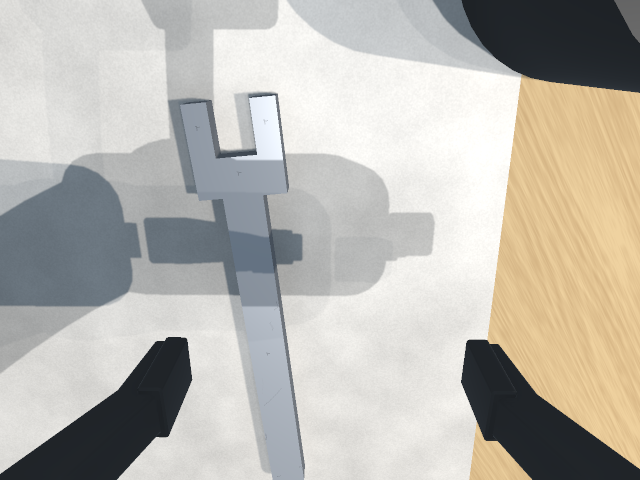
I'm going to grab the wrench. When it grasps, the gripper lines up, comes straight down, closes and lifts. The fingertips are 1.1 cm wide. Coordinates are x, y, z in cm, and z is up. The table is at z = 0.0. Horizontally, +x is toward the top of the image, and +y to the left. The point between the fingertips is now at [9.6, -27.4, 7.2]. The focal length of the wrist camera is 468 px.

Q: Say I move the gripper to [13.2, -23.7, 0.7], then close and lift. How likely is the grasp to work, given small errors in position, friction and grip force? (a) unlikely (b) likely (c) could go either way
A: c

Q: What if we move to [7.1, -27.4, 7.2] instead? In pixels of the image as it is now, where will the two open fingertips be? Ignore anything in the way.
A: [199, 431] and [453, 433]

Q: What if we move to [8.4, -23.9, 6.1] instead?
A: [86, 368] and [328, 371]
